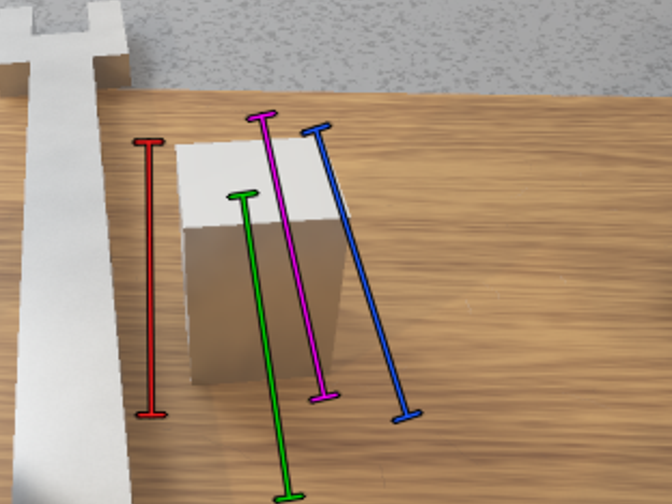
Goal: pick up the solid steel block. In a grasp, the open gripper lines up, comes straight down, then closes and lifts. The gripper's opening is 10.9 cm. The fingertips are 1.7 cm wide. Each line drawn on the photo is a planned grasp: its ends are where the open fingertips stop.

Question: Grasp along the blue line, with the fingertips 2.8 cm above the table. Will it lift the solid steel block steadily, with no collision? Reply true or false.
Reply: true
